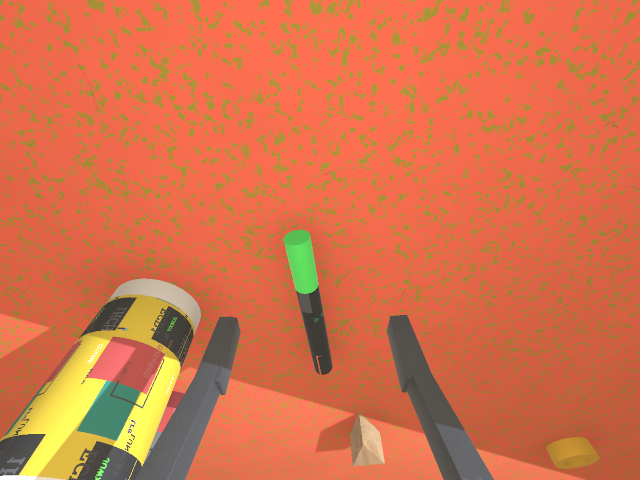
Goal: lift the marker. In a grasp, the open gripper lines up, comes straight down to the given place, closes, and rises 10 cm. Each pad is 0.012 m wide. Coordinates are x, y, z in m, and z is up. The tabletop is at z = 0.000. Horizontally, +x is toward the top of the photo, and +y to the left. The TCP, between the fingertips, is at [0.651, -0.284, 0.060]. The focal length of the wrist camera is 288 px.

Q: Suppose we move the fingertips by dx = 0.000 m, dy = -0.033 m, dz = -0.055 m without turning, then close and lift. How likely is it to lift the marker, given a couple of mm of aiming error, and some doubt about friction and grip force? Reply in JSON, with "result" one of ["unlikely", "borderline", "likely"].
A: {"result": "unlikely"}

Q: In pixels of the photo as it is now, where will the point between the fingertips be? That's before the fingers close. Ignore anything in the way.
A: [365, 253]
